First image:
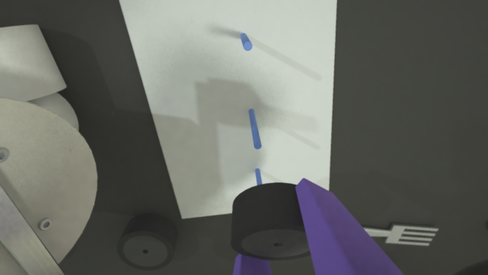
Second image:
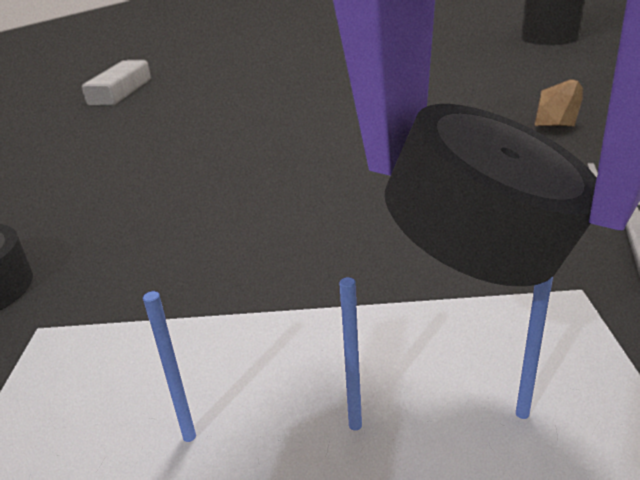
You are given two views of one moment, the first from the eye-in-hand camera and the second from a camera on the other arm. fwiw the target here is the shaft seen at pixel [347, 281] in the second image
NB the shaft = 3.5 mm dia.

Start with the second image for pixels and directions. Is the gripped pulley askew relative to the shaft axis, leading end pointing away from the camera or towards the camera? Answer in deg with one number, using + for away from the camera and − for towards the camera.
2
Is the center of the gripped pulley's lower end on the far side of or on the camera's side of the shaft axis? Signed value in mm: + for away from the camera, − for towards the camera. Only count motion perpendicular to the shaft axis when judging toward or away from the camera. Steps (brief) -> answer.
The second image: leading end at (469, 225), shaft at (347, 281)
The first image: leading end at (275, 205), shaft at (257, 146)
Let g be the gap along the axis, d the offset away from the second image's camera, and s the offset to the right in the second image
s ≈ 25.8 mm
In the second image it looks 10.7 mm out along the axis: 0.81 g + 0.58 d - 0.07 s = 10.7
In the first image it looks 2.9 mm across the axis (right is positive): 0.97 d - 0.23 s = 2.9
Solving: g = 8.9 mm, d = 9.1 mm
Final answer: 9.1
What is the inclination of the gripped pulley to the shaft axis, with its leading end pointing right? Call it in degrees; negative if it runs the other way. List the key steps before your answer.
Leading end at (469, 225)
10 mm back along its center line: (491, 186)
If it were straight, that would be at (472, 183)
The difference has a component of 18.4 px right
At about 5.03 px/mm, that's 18.4 / 5.03 = 3.7 mm
Its back end leans asin(3.7 / 10) = 22° that way, so its leading end points left
Final answer: -22
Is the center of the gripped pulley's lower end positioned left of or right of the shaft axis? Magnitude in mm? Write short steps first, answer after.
Leading end at (469, 225), shaft at (347, 281)
Gap along the axis ≈ 9.0 mm
Pushed straight on, it lands at (467, 259)
Its miss has a component of 119.4 px right
Scale that way ≈ 4.63 px/mm
Offset = 119.4 / 4.63 = 25.8 mm
Final answer: Right, 25.8 mm
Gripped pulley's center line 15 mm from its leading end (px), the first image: (277, 237)
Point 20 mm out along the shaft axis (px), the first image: (262, 170)
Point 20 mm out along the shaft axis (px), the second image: (343, 199)
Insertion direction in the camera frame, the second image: [0.07, 0.85, 0.52]
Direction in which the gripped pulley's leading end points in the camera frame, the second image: [-0.29, 0.77, 0.57]
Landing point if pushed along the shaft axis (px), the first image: (272, 192)
